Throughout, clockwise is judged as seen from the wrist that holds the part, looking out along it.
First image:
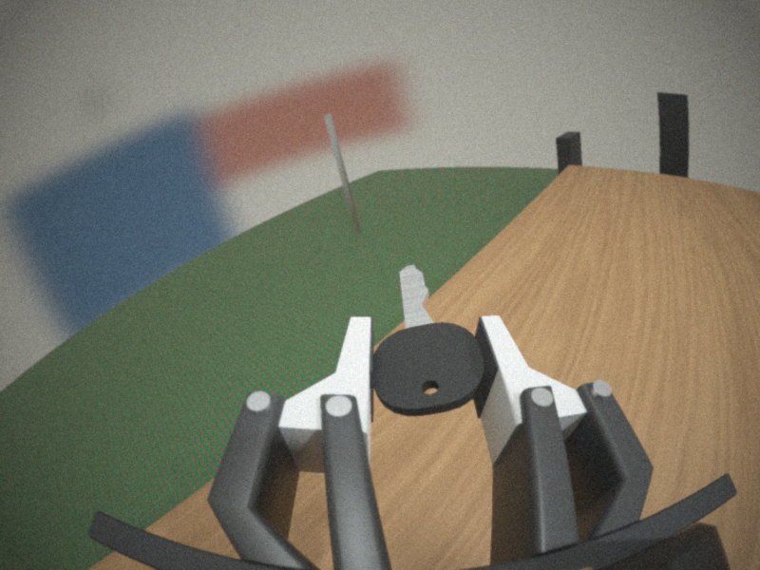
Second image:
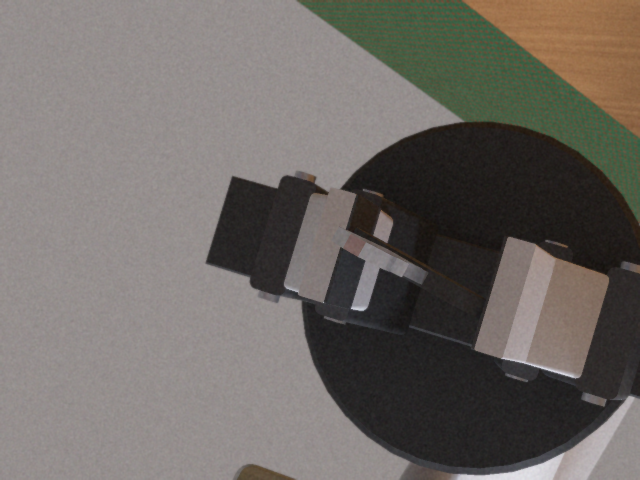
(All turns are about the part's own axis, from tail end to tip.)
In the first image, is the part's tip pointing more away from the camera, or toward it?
away
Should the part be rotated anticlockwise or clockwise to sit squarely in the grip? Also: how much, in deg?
clockwise, 13 deg
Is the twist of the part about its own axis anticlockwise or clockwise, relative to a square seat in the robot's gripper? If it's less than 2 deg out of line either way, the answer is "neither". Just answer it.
anticlockwise
